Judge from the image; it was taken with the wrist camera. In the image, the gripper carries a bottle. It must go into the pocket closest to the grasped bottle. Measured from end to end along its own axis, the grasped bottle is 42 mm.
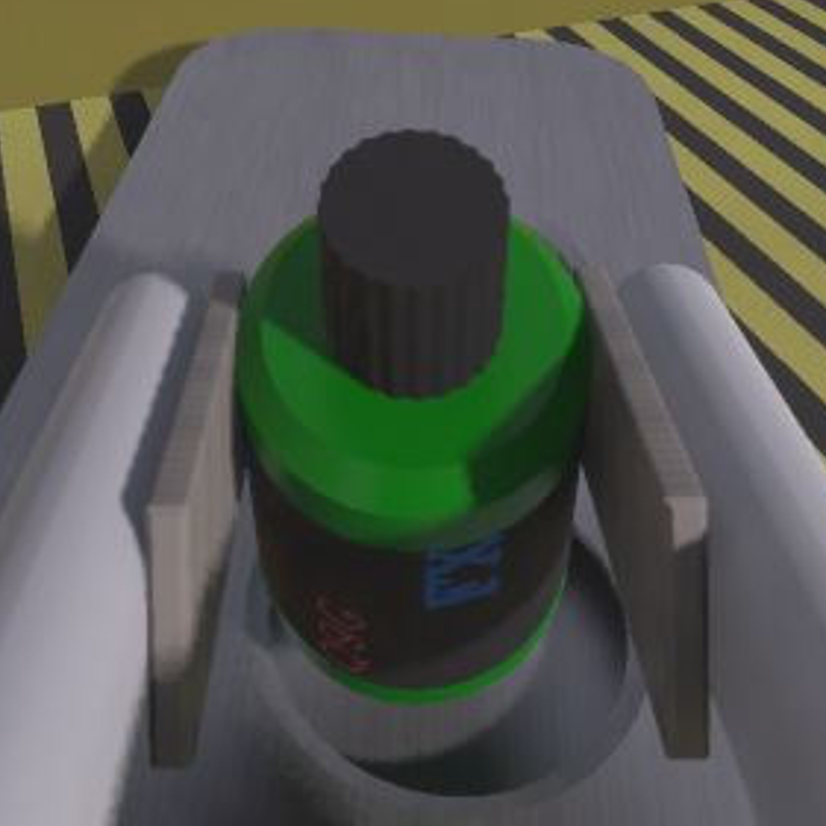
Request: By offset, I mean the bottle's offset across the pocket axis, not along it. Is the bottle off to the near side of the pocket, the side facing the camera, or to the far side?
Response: far
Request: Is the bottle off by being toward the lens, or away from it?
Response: Away from the lens, 1.1 mm.
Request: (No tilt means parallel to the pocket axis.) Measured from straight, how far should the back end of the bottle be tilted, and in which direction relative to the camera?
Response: 18°, away from the camera
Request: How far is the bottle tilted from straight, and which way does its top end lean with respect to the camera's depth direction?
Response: 18 degrees, top end toward the camera
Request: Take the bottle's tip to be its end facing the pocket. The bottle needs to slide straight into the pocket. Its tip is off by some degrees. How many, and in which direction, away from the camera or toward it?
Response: 18 degrees, away from the camera.
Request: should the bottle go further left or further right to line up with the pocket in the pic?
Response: further right
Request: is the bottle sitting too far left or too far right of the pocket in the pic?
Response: too far left
